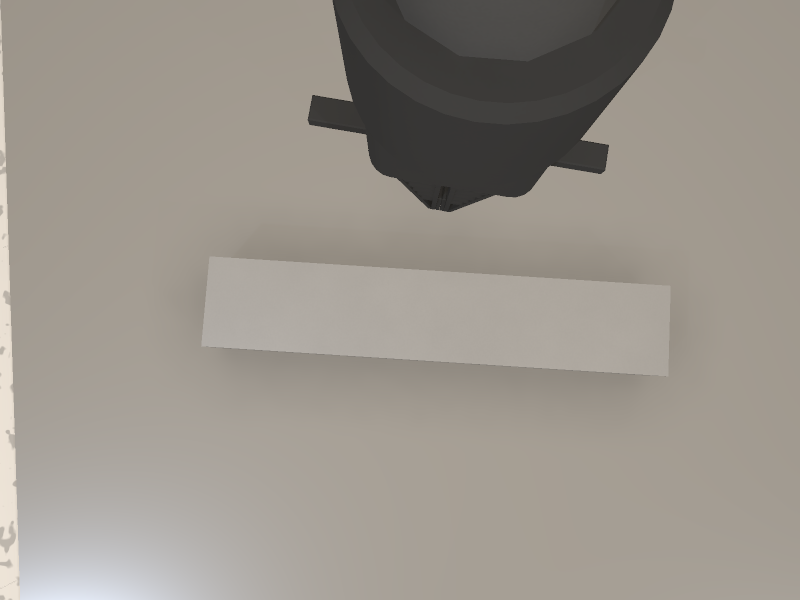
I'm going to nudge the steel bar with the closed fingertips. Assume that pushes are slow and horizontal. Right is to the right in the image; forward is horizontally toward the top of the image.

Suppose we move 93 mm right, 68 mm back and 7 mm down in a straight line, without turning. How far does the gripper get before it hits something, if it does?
About 56 mm
